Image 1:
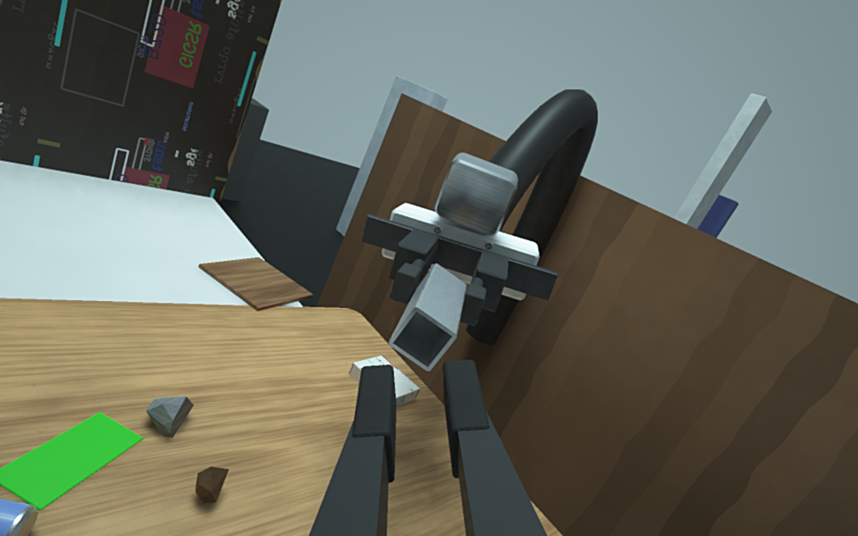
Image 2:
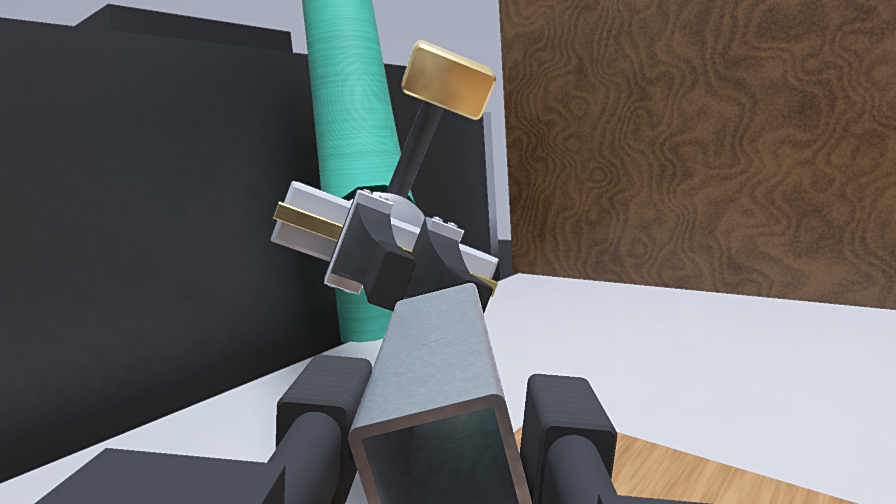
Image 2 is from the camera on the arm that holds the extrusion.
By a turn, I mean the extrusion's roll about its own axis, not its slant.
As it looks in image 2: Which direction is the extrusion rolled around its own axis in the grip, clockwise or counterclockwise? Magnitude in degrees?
Counterclockwise, 19°
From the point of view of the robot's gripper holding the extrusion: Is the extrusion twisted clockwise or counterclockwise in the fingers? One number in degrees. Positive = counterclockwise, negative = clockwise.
19
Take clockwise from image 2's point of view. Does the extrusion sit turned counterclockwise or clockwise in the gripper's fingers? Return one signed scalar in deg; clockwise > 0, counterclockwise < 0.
-19
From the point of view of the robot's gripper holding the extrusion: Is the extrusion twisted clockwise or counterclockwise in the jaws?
Counterclockwise
